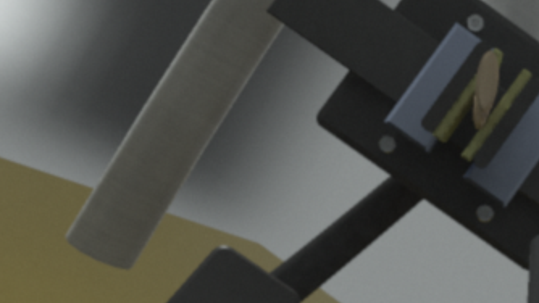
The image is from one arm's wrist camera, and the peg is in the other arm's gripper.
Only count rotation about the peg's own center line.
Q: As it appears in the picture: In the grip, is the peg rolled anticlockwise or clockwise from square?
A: Anticlockwise
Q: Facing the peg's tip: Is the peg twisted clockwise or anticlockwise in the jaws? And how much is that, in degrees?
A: Anticlockwise, 29 deg
